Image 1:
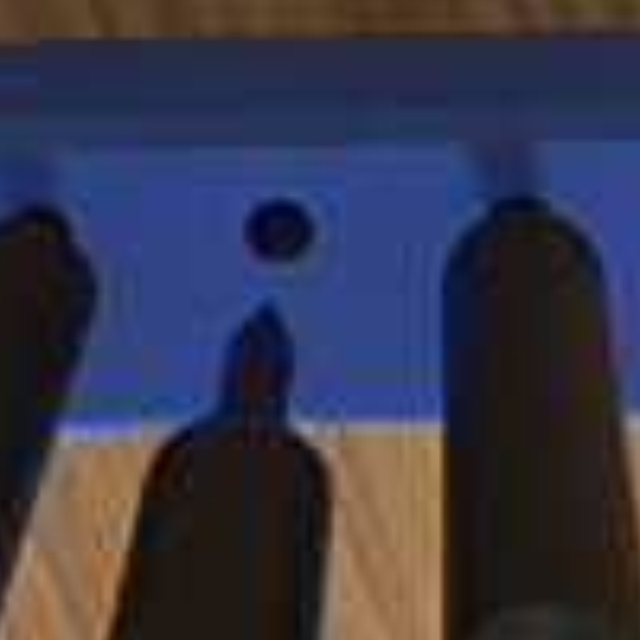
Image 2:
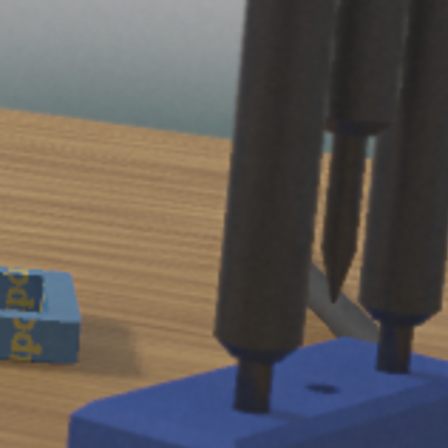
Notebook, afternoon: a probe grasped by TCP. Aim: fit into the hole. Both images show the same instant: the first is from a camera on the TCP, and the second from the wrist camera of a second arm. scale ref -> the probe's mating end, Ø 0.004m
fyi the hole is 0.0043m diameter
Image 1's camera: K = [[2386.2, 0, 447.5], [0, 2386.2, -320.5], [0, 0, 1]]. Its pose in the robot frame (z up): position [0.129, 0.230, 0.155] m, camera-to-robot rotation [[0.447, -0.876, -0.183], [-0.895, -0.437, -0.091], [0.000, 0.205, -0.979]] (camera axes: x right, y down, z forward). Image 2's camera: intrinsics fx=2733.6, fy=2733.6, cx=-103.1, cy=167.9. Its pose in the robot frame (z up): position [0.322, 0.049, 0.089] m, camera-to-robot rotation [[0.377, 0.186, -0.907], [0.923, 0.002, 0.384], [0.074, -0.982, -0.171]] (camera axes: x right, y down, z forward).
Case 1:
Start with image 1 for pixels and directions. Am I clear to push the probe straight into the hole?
Yes. It's lined up and straight, so guide it straight in.

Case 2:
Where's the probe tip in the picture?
(268, 304)

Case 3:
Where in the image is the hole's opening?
(278, 231)

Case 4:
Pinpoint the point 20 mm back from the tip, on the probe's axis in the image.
(239, 487)

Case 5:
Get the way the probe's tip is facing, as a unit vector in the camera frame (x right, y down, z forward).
[0.00, -0.20, 0.98]

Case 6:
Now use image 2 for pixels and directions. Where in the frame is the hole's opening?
(324, 389)

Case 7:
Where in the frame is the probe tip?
(333, 302)

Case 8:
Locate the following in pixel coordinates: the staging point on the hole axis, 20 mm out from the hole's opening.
(342, 214)

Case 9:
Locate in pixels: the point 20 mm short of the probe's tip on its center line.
(351, 125)

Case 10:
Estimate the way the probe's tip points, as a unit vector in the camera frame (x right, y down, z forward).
[-0.07, 0.98, 0.17]

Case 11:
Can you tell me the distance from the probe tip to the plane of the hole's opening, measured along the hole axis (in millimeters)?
10.0

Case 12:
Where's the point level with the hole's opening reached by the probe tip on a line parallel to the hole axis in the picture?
(324, 389)

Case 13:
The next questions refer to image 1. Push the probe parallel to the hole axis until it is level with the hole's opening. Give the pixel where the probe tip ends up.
(280, 231)

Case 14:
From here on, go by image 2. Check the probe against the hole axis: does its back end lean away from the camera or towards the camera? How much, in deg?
0°
